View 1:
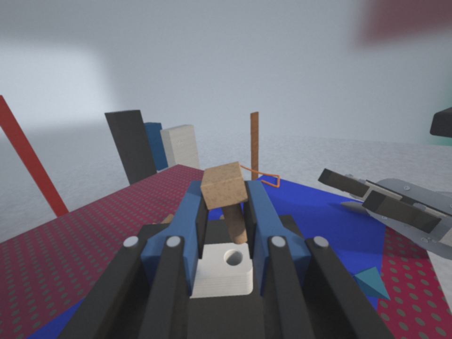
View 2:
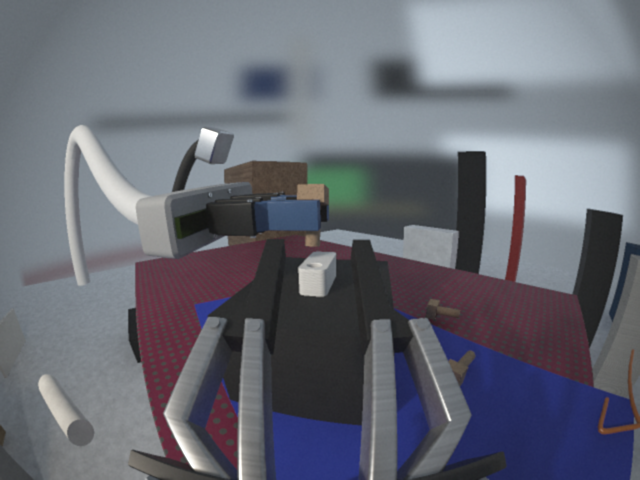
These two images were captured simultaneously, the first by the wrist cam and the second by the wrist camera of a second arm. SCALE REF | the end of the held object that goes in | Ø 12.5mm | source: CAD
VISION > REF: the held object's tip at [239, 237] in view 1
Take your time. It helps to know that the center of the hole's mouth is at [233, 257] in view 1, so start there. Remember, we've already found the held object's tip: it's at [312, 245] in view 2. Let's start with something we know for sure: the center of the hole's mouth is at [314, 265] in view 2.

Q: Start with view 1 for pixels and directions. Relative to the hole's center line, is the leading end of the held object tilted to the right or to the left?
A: right

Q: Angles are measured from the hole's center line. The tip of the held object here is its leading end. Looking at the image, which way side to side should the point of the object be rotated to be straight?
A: Left

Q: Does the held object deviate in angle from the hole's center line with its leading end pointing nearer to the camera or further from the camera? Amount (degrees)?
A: 0°
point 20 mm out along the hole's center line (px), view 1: [231, 237]
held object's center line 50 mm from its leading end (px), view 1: [222, 174]
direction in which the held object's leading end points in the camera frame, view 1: [0.24, 0.89, 0.40]
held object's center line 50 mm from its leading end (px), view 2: [313, 188]
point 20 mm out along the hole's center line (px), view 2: [313, 243]
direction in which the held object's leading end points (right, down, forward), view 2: [-0.02, 1.00, 0.05]
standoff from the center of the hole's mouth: 19 mm
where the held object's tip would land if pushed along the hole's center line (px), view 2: [313, 266]
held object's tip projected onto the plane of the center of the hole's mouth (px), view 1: [240, 256]

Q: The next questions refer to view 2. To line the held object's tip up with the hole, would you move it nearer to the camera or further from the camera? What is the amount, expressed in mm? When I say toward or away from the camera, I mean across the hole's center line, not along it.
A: further, 5 mm

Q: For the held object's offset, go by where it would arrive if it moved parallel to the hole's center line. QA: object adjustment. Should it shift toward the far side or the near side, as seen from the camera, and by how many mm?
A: Far side, 5 mm
